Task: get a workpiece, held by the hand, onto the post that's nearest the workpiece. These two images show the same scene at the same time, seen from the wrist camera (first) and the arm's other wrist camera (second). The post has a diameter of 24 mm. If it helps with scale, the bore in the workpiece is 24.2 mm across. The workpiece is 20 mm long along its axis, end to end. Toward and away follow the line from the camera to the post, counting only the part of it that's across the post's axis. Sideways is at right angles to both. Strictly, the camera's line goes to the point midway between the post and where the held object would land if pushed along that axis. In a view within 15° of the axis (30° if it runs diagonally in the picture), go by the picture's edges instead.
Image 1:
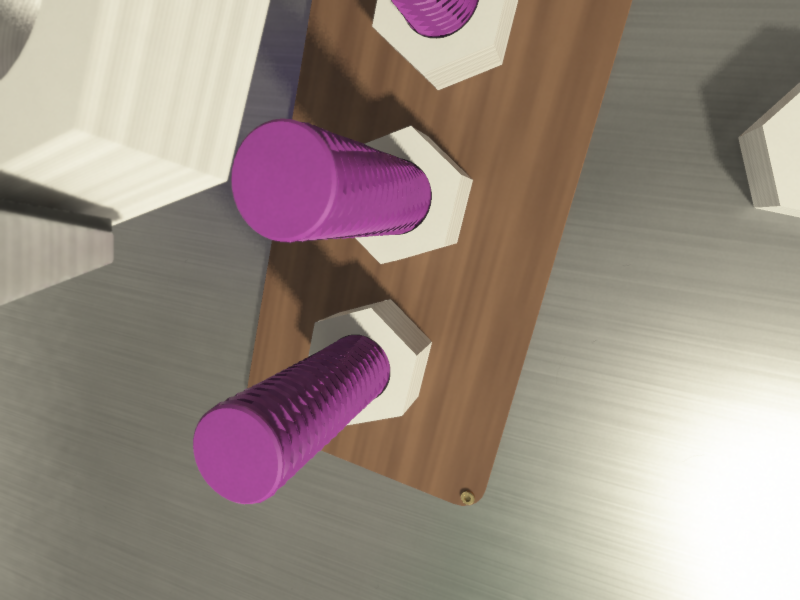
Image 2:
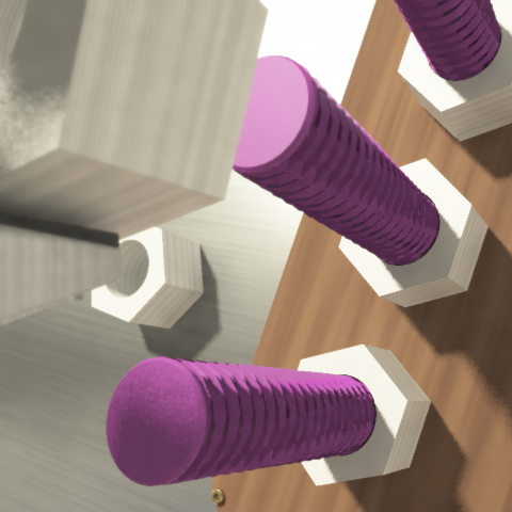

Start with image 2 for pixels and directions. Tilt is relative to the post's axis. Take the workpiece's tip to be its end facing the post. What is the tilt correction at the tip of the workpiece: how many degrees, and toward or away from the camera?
6° toward the camera
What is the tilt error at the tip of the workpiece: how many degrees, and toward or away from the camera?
6° away from the camera
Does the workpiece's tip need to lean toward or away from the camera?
It needs to lean toward the camera.
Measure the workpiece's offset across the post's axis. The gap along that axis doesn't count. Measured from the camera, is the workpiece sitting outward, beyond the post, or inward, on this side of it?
Inward
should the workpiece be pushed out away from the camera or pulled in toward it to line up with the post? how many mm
pushed out away from the camera, 10 mm
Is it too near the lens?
Yes
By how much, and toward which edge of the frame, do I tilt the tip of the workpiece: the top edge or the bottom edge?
6° toward the bottom edge
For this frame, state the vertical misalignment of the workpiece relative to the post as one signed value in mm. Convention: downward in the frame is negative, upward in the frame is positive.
-8 mm
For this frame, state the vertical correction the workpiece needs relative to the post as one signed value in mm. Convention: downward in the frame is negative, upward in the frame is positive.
+8 mm
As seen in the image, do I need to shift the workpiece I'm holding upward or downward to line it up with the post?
upward
